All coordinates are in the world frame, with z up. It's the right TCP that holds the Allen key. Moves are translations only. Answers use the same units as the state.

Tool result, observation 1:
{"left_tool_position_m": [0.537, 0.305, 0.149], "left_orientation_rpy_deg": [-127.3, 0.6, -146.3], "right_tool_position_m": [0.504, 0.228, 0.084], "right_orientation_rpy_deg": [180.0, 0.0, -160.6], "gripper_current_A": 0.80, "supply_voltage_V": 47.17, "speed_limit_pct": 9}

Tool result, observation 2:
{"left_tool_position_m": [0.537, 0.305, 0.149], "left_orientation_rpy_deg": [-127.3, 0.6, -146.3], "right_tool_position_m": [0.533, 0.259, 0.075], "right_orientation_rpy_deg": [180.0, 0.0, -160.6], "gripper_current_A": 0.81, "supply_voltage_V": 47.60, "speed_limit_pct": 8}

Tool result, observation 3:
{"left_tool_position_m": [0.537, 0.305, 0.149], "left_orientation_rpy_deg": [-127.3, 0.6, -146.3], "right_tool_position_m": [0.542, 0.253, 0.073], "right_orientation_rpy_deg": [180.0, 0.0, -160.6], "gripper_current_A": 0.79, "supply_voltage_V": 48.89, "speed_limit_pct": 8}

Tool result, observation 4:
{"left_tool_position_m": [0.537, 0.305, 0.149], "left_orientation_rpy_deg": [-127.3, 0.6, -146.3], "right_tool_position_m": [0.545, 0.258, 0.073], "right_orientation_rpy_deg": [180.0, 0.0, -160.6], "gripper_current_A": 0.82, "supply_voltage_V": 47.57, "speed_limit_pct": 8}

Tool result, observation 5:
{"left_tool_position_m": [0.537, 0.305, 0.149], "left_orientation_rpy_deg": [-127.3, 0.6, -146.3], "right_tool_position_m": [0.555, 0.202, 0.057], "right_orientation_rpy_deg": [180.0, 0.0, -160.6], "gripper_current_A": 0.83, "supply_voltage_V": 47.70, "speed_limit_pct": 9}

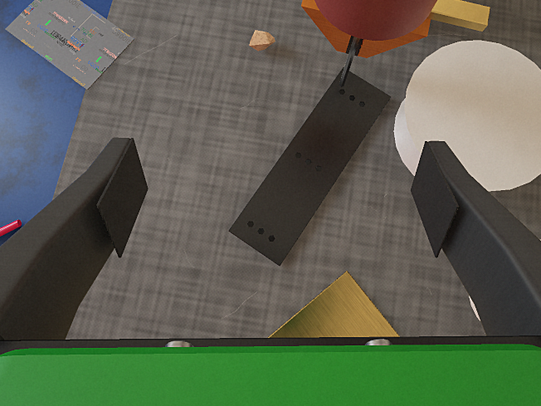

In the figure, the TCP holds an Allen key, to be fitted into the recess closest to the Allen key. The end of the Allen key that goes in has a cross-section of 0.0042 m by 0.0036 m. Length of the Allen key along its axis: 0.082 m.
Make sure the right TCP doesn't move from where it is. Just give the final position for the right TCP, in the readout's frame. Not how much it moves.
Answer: [0.555, 0.202, 0.057]
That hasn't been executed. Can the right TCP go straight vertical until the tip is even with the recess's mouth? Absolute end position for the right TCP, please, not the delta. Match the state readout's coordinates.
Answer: [0.555, 0.202, 0.050]
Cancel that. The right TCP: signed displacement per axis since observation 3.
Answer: [0.013, -0.051, -0.016]
